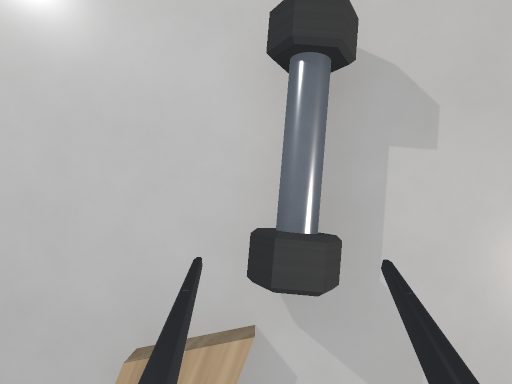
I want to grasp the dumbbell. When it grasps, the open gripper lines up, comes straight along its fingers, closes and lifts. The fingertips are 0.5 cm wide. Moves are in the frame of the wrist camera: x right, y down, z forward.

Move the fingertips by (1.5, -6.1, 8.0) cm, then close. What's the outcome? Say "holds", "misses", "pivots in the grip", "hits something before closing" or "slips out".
slips out

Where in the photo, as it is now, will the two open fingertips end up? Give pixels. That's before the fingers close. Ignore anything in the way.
(251, 121) and (355, 122)

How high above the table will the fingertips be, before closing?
3.4 cm
